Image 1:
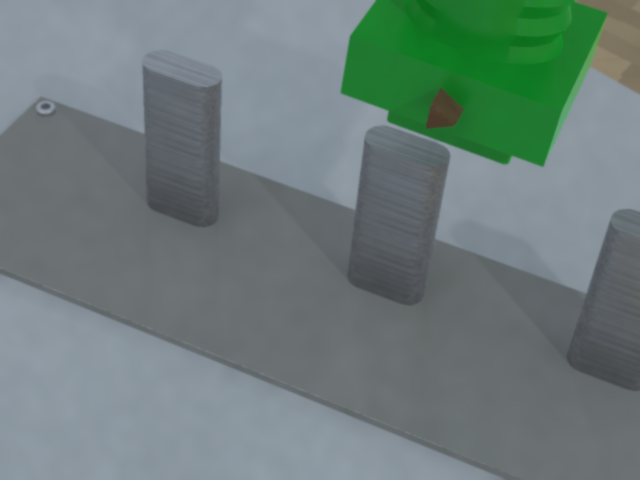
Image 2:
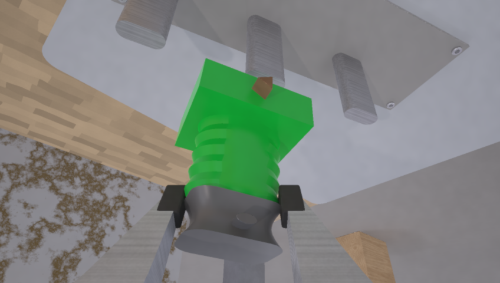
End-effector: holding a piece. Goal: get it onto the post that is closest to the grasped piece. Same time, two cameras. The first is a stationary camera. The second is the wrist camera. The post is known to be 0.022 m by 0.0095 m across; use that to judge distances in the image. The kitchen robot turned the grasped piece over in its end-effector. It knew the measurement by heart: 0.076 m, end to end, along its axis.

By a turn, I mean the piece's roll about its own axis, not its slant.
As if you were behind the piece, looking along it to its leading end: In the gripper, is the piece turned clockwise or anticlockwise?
clockwise
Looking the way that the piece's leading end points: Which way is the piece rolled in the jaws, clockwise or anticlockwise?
clockwise
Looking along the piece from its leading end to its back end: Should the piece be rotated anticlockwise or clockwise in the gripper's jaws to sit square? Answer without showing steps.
clockwise
